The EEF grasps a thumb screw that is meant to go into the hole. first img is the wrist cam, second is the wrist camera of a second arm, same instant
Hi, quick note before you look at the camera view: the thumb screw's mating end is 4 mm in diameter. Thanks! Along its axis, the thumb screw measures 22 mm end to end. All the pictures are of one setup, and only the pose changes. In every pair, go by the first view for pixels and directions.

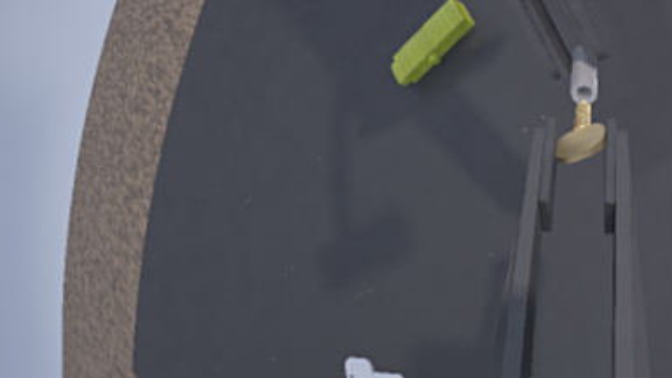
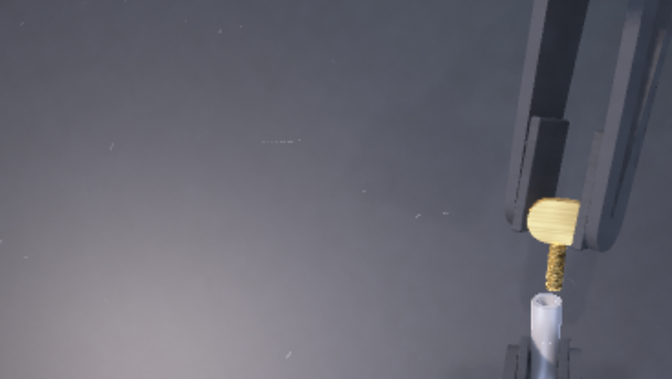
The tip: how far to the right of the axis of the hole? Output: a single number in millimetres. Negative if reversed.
-0.2

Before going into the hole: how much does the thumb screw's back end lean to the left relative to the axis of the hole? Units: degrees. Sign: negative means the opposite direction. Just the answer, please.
+2

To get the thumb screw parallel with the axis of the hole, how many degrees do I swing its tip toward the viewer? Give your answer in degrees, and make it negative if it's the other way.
-2
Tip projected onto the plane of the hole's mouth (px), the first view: [583, 101]

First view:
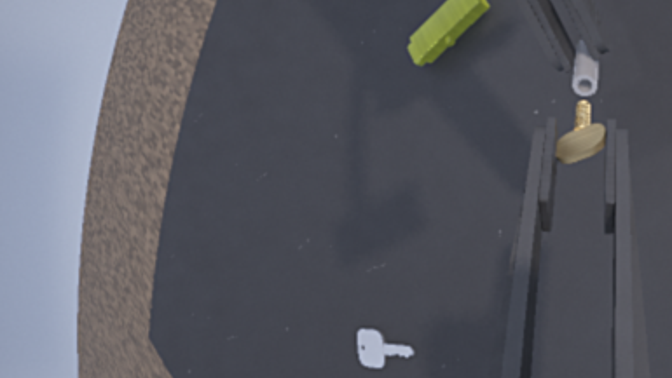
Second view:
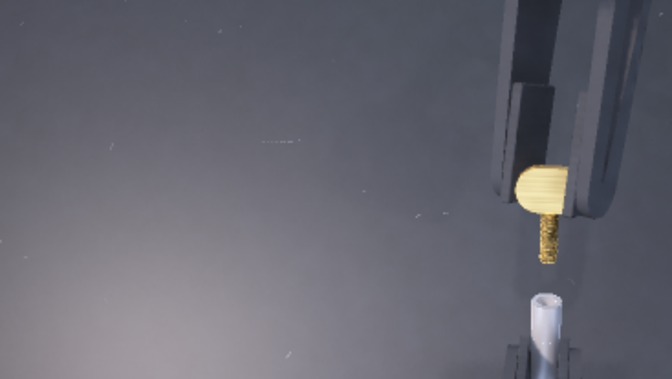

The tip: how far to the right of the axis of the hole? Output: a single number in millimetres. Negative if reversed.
0.0

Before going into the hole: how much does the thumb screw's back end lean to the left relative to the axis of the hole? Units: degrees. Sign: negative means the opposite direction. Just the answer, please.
0

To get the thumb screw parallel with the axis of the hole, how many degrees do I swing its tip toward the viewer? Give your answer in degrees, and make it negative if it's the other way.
0
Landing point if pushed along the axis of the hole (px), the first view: [584, 85]

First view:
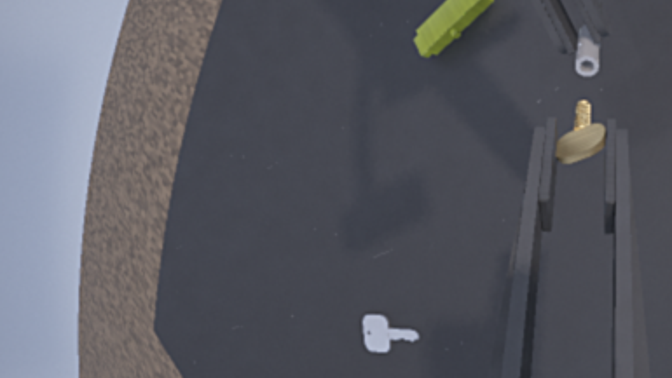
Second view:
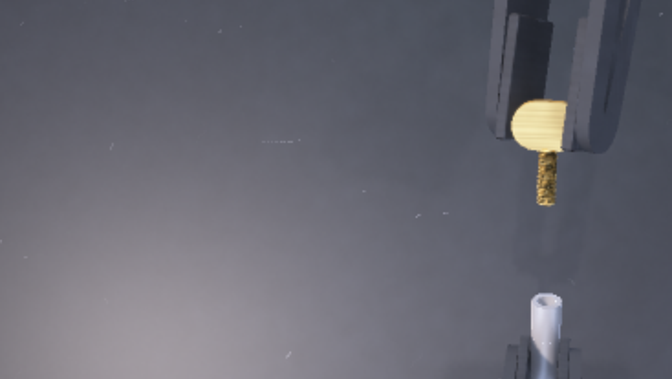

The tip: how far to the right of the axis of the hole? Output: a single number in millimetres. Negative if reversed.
-0.2

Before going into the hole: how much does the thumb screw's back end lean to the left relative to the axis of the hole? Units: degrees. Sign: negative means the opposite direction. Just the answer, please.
0

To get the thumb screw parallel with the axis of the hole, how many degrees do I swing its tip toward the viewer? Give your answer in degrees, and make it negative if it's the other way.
0
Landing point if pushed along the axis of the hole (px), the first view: [586, 61]
